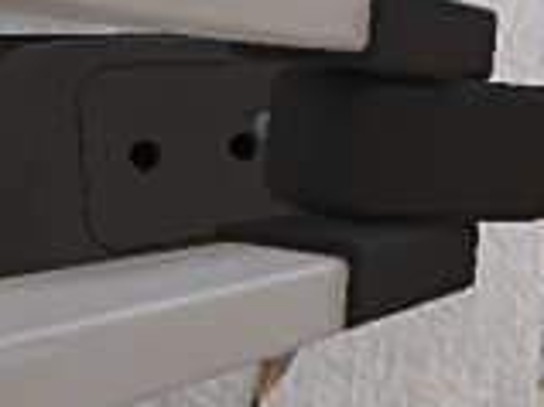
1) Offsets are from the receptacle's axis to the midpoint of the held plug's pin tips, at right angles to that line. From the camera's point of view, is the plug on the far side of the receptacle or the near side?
The far side
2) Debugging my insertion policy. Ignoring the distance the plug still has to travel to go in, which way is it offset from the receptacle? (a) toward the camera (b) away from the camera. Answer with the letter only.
b
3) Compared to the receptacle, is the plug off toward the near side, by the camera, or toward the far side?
Toward the far side, 3.6 mm.
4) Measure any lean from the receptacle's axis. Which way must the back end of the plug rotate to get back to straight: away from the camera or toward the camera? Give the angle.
Away from the camera, 3.4°
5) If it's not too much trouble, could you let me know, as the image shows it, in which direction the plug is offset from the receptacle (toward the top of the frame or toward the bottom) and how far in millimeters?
Toward the top of the frame, 4.6 mm
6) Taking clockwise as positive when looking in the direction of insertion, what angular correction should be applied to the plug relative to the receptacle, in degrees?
-6.6°
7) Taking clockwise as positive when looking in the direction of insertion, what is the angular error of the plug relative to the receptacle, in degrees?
6.6°
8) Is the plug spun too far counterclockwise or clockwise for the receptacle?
Clockwise
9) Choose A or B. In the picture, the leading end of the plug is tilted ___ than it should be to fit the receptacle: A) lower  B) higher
B
